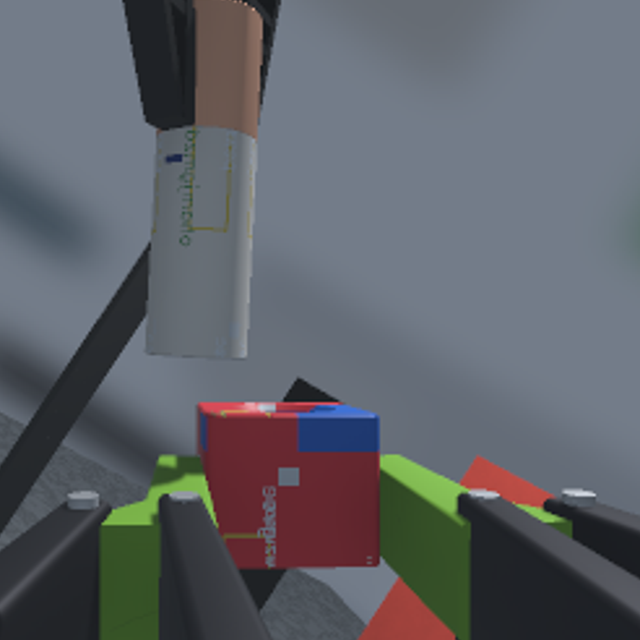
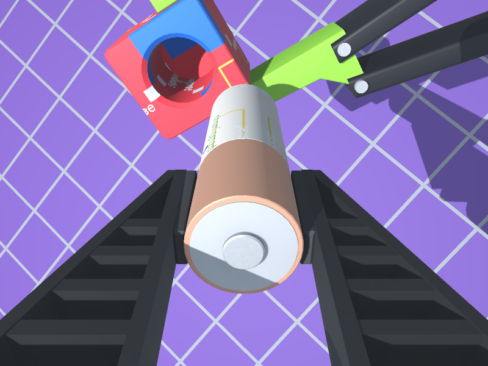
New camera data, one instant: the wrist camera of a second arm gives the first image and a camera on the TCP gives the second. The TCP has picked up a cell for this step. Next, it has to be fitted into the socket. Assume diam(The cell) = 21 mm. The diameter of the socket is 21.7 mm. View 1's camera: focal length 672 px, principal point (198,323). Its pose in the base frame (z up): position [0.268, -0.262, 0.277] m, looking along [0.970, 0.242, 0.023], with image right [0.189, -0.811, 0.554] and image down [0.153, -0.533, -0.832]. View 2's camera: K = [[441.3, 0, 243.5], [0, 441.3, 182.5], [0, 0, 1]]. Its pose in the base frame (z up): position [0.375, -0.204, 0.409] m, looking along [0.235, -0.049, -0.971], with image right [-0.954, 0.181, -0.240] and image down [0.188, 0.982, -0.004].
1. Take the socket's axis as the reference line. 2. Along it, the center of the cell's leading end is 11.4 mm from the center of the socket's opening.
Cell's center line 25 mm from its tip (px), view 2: (244,147)
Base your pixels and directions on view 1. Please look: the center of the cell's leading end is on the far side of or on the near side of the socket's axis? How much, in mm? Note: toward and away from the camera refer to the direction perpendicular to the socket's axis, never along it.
14.9 mm to the near side
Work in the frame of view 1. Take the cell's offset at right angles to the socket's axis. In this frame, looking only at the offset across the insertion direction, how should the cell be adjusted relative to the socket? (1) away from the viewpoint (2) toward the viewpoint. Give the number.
1
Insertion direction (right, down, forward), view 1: [-0.01, 1.00, -0.05]
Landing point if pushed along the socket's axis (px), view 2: (244,104)
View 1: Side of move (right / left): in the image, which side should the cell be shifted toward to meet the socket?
Right
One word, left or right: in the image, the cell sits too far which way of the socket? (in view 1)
left
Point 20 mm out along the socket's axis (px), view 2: (171,92)
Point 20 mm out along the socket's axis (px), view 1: (280,319)
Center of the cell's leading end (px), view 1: (195,356)
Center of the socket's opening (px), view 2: (179,72)
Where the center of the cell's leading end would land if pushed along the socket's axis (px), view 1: (195,412)
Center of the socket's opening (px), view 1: (280,407)
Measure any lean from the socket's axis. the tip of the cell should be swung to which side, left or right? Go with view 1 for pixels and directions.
right
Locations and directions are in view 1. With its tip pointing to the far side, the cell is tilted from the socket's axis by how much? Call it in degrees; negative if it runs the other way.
1
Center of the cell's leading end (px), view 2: (244,116)
